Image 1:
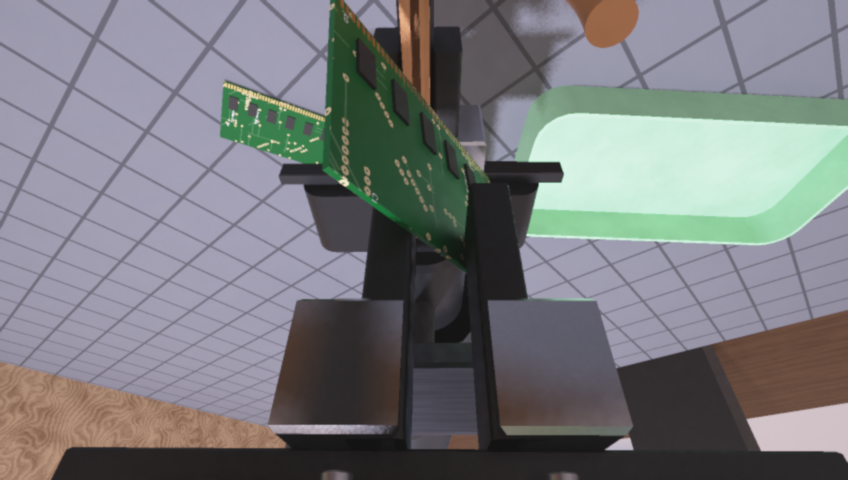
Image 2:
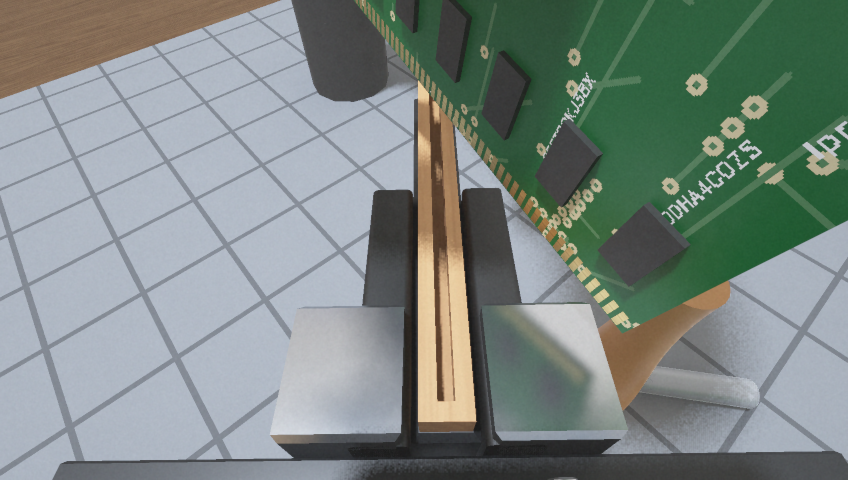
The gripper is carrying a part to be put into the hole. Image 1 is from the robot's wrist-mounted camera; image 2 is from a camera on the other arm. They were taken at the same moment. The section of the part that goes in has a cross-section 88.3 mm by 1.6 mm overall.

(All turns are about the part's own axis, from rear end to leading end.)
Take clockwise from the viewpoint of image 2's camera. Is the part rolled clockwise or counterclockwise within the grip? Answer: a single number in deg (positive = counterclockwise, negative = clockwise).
31
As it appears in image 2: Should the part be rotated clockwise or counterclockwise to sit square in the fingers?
Clockwise
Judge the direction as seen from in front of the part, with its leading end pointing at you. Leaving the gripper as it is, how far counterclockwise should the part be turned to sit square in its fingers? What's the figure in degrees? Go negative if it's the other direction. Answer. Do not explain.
31
